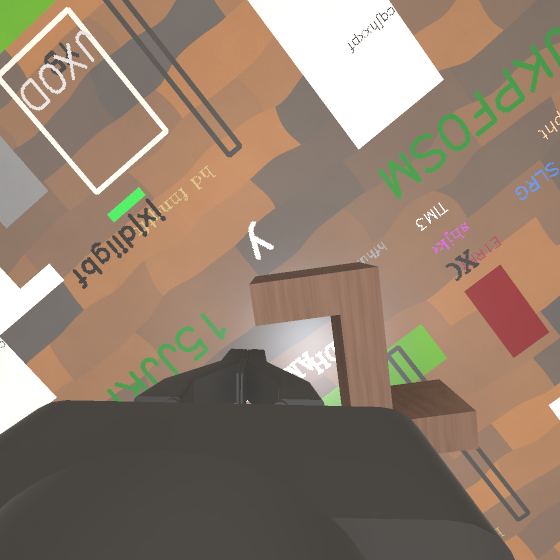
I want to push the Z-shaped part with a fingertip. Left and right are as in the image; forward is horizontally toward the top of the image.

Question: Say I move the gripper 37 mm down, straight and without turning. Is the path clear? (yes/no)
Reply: no
